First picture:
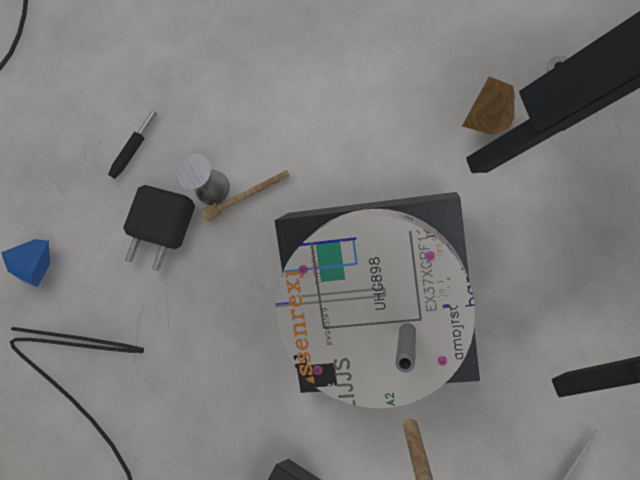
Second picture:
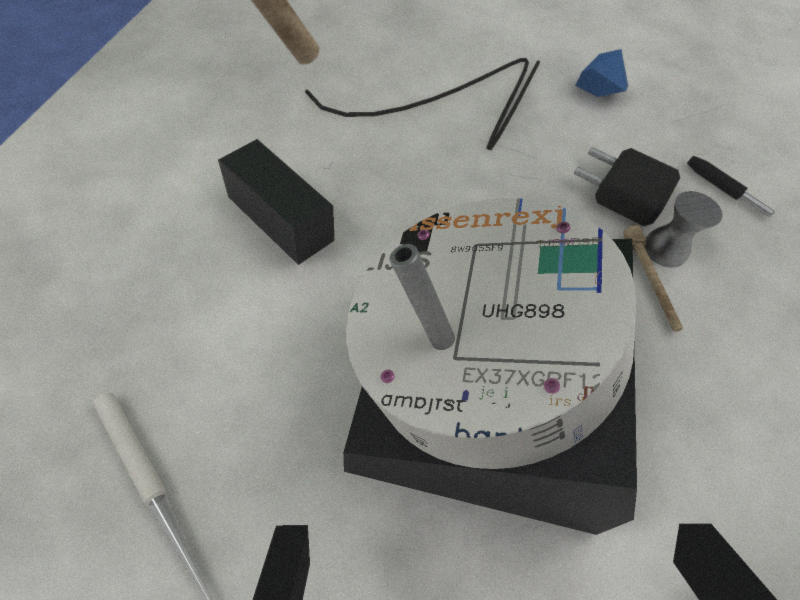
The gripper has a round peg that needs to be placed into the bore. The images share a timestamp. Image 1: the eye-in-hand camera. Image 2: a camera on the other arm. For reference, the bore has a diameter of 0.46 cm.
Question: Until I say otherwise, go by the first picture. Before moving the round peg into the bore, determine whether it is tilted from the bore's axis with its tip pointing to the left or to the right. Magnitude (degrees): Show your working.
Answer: Tip at (410, 424)
20 mm back along its center line: (421, 468)
If it were straight, that would be at (408, 460)
The difference has a component of 13.3 px to the right
At about 3.95 px/mm, that's 13.3 / 3.95 = 3.4 mm
Its tail end leans asin(3.4 / 20) = 10° that way, so its tip points to the left
Final answer: 10° left

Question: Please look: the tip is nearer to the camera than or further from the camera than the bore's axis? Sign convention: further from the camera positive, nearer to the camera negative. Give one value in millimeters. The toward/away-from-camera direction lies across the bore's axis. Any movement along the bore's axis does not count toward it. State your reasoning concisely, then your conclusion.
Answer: The first picture: tip at (410, 424), bore at (405, 363)
The second picture: tip at (310, 56), bore at (403, 254)
Let g be the gap along the axis, d the offset away from the first picture's camera, and s the offset to the right in the first picture
s ≈ 2.8 mm
In the first picture it looks 17.0 mm out along the axis: 0.36 g + 0.93 d - 0.02 s = 17.0
In the second picture it looks 35.7 mm out along the axis: 0.71 g + 0.46 d - 0.53 s = 35.7
Solving: g = 54.0 mm, d = -2.6 mm
Final answer: -2.6

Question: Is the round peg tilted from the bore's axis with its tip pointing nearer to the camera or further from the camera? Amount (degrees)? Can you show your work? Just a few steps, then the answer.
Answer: Tip at (410, 424)
20 mm back along its center line: (421, 468)
If it were straight, that would be at (408, 460)
The difference has a component of 7.4 px further from the camera
At about 3.59 px/mm, that's 7.4 / 3.59 = 2.1 mm
Its tail end leans asin(2.1 / 20) = 6° that way, so its tip points nearer to the camera
Final answer: 6° nearer

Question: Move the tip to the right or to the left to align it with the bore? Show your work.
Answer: Tip at (410, 424), bore at (405, 363)
Gap along the axis ≈ 54.1 mm
Pushed straight in, it lands at (412, 358)
Its miss has a component of 7.4 px to the right
Scale that way ≈ 2.68 px/mm
Offset = 7.4 / 2.68 = 2.8 mm
Final answer: left

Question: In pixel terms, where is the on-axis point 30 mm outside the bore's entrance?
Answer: (402, 396)

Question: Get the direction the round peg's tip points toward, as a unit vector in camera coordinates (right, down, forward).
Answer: [0.00, -0.27, 0.96]

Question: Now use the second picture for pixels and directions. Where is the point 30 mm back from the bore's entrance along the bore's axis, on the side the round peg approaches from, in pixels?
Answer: (358, 159)

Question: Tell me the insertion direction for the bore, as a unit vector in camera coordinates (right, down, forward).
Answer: [0.31, 0.57, 0.76]

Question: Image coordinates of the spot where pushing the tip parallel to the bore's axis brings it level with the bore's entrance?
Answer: (407, 264)

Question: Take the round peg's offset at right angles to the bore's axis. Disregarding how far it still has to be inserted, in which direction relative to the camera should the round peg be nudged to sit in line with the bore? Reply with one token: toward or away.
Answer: away

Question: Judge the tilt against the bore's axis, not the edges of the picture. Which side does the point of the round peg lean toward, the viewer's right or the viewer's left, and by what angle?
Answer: The viewer's right, 11°
